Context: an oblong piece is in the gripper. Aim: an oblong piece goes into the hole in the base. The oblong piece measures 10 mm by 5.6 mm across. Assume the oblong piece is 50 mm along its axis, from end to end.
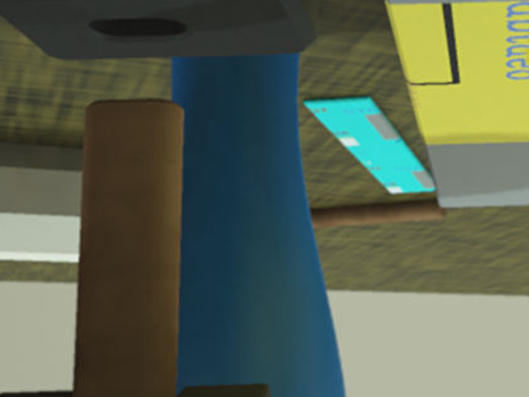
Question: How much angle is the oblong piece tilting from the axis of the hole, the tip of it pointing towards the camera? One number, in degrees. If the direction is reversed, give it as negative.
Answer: 0.0

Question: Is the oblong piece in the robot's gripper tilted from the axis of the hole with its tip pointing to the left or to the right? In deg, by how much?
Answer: Left, 0.1°

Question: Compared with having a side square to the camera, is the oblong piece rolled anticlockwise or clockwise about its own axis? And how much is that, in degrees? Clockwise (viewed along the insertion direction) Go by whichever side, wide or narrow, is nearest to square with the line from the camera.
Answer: Anticlockwise, 18.7°

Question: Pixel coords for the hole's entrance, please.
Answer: (138,30)

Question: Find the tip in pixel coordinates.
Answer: (135,105)

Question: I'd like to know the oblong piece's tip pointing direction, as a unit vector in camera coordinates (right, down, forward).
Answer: [-0.03, -0.98, 0.20]

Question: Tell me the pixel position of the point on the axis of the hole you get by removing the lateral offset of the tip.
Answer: (135,105)

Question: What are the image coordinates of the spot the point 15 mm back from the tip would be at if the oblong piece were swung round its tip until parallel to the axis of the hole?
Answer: (129,245)

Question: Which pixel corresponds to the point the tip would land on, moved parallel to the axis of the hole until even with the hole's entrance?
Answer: (137,30)

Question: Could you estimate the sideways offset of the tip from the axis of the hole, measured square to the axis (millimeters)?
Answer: 0 mm
